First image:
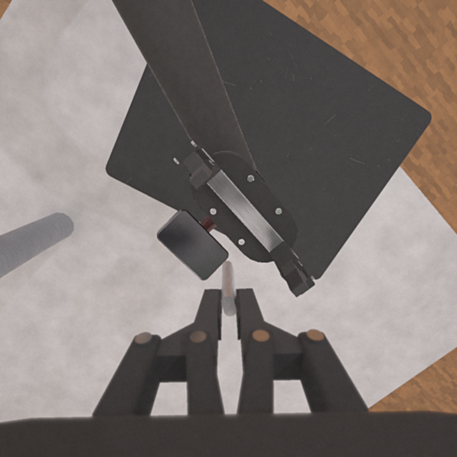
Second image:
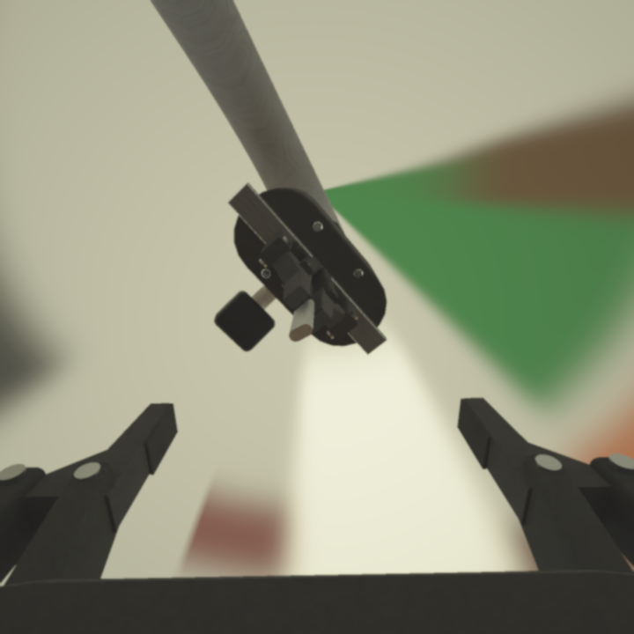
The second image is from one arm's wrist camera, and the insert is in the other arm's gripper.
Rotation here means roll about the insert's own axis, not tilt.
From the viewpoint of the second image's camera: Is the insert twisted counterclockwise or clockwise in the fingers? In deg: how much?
Clockwise, 12 deg
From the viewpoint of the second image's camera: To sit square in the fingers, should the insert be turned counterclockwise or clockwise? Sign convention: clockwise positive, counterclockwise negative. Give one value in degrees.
-12
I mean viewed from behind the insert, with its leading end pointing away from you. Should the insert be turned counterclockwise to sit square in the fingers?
No
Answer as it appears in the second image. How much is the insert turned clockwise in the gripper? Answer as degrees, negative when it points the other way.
12
